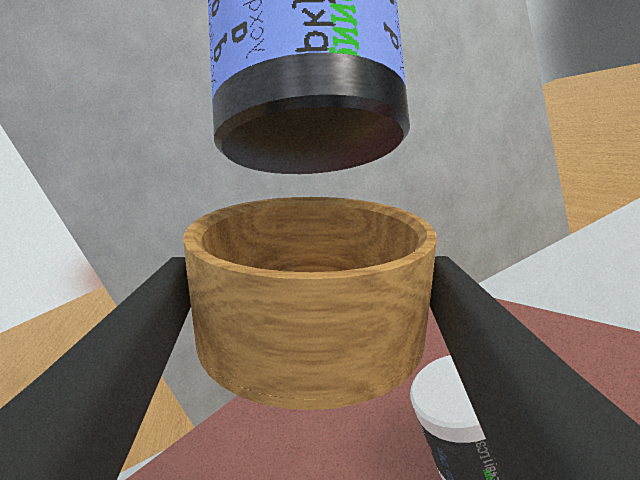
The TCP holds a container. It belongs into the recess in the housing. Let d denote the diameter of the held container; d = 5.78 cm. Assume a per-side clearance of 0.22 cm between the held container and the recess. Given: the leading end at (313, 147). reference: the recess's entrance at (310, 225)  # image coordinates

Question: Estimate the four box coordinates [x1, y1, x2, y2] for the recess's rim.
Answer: [201, 199, 418, 267]

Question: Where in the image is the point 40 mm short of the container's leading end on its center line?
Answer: (303, 25)

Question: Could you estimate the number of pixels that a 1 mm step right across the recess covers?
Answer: 3.4

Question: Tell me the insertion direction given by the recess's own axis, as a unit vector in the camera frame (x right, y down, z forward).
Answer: [0.00, 0.94, 0.34]

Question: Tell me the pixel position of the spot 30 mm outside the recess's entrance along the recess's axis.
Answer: (310, 118)

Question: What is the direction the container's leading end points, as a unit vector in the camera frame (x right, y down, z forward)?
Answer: [0.07, 0.99, -0.12]

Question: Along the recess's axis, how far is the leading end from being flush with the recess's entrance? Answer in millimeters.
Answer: 21.0 mm

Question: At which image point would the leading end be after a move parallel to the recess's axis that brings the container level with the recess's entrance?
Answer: (312, 214)

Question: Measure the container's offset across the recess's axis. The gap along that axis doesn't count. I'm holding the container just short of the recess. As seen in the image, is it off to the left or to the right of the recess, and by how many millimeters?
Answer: To the right, 0.7 mm

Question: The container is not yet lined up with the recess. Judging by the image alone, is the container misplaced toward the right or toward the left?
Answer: Toward the right

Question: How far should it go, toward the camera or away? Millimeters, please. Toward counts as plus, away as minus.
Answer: +10.8 mm

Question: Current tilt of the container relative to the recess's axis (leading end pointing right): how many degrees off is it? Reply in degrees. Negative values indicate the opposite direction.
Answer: +4

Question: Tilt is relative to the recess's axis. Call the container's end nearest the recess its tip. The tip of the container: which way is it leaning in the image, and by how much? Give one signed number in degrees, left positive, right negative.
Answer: -4°

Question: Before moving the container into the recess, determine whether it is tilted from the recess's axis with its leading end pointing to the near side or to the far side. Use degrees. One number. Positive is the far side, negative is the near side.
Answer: -27
